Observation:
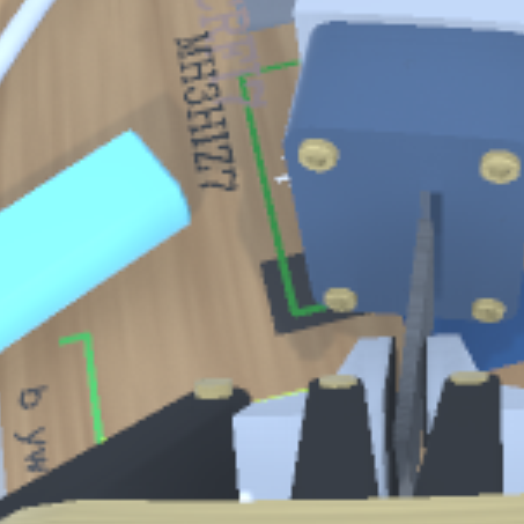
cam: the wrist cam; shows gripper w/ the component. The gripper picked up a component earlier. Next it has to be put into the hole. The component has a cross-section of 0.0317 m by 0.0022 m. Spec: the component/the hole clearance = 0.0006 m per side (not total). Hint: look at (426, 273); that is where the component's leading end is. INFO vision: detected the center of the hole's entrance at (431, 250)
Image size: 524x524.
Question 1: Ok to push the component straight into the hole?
Yes. It's lined up and straight, so slide it straight in.
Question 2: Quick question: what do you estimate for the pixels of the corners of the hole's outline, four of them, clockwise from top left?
(420, 191), (442, 192), (441, 300), (423, 299)
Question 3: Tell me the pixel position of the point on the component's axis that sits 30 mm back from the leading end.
(408, 438)
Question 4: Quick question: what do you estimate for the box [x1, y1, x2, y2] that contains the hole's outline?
[420, 191, 442, 300]
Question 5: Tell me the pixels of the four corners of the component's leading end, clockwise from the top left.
(418, 218), (432, 219), (433, 321), (421, 320)
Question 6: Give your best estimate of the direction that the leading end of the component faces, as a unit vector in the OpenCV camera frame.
[0.08, -0.85, 0.52]
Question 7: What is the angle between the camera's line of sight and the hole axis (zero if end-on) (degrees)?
56°
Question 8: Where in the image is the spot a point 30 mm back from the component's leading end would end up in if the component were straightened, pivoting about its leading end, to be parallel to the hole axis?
(409, 438)
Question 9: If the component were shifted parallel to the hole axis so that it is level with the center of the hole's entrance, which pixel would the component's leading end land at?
(429, 250)
